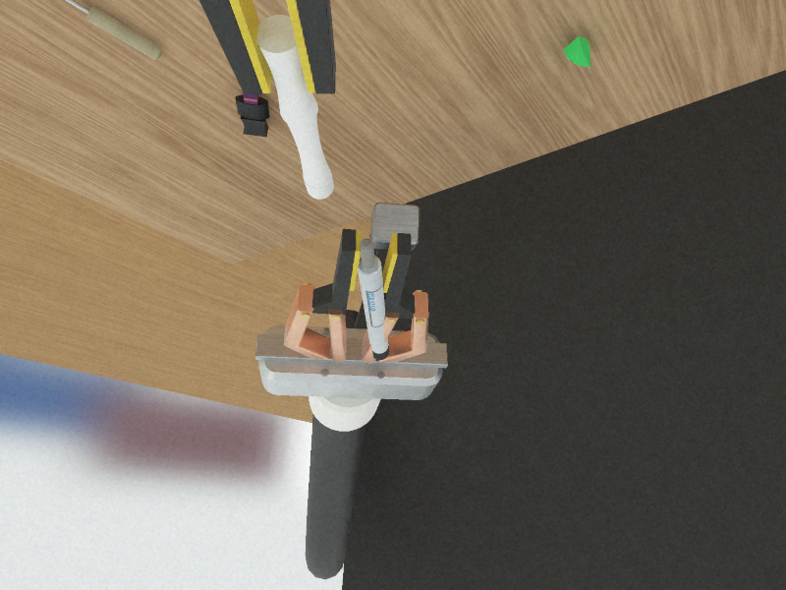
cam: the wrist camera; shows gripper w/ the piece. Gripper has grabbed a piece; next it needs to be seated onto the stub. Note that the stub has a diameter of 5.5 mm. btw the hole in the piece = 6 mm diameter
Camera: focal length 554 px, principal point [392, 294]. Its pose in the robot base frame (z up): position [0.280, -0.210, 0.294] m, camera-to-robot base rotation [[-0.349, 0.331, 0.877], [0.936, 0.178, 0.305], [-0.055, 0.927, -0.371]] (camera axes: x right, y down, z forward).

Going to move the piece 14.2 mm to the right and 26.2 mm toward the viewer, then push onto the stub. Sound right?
No. Swing the piece's rear end 11° away from the viewer, pivoting on its leading end. Then make that move, and guide it straight on.
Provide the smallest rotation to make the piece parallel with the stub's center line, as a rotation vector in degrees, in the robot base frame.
[4, -10, 2]
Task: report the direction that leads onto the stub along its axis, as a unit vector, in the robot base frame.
[0.92, 0.38, 0.09]
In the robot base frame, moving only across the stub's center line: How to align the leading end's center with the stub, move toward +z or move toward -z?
+z
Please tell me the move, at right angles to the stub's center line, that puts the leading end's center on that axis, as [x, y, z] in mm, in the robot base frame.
[-9.4, 17.9, 21.9]
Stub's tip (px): [366, 242]
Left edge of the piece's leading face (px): [307, 189]
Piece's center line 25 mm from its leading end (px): [311, 154]
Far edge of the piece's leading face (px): [318, 175]
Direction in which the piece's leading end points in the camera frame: [0.00, 0.28, 0.96]
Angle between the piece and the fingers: 0°
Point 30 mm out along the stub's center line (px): [360, 197]
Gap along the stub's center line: 6.5 mm
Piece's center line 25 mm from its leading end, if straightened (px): [310, 144]
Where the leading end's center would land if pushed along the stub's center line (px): [322, 196]
